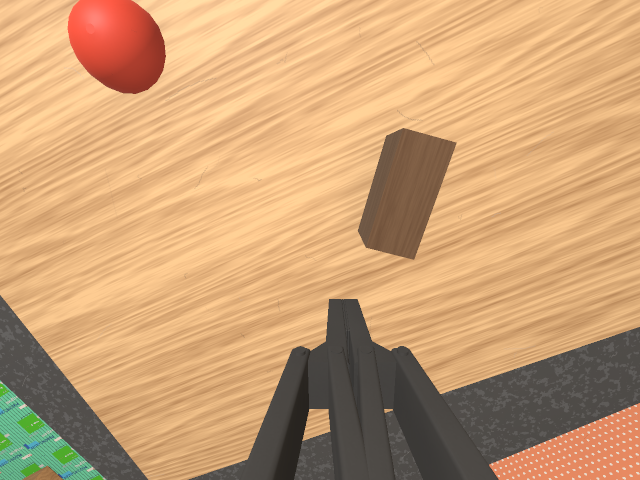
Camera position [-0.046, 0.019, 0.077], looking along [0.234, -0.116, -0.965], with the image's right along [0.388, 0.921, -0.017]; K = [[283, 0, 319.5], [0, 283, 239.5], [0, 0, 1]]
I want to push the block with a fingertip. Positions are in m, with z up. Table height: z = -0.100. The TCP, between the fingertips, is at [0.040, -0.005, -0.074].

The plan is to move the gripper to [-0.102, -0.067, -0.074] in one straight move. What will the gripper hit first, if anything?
Nothing

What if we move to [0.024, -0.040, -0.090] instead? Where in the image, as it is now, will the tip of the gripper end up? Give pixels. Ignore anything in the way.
[282, 302]

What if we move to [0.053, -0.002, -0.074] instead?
[354, 332]

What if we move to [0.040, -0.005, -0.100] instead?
[340, 297]
